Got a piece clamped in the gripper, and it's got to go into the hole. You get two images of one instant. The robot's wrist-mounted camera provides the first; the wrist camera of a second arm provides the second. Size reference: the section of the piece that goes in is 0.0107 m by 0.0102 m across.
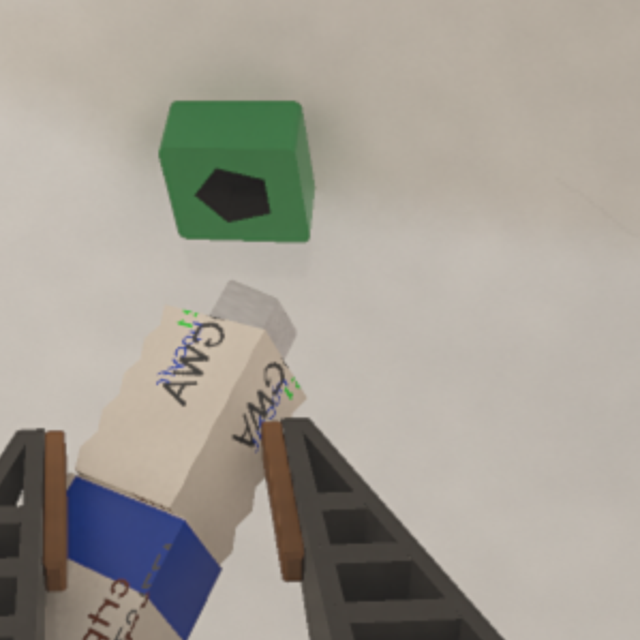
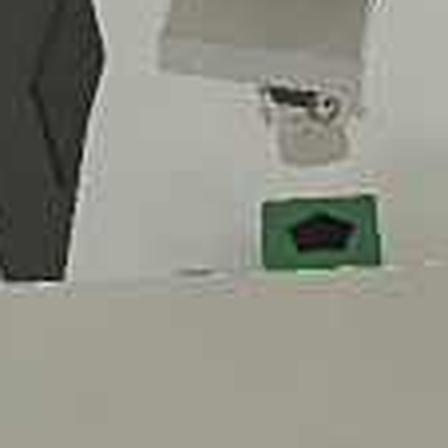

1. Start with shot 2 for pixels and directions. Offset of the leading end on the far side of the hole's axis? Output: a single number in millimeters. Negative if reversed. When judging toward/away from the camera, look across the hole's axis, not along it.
-5.5

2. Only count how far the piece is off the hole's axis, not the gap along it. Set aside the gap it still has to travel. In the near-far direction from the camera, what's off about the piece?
It's too near the camera.

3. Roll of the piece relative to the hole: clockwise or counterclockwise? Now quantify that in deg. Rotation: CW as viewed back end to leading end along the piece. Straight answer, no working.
14 deg counterclockwise

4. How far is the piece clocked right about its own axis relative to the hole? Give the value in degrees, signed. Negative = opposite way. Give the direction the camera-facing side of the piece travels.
14

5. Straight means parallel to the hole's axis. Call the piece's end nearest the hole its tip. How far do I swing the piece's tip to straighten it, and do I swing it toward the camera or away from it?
20°, away from the camera

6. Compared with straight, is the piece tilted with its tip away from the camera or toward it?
It's tilted with its tip toward the camera.

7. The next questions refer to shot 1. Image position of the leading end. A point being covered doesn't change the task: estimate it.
(258, 307)

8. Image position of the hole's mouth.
(234, 196)

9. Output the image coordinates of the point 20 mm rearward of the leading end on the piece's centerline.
(183, 446)

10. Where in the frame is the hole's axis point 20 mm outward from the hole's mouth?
(213, 313)

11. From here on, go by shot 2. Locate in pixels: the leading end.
(318, 157)

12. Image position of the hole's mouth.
(321, 233)

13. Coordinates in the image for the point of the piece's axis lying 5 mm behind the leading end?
(313, 126)

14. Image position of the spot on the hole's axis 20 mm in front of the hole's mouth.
(317, 129)

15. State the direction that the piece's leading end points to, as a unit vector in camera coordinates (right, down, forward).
[0.13, 0.97, 0.21]

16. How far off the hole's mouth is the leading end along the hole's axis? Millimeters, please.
18.7 mm

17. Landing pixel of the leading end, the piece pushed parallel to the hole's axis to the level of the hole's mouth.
(321, 255)

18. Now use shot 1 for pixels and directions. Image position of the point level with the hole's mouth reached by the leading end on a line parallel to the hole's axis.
(274, 197)

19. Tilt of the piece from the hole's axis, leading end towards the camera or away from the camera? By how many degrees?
12 deg towards
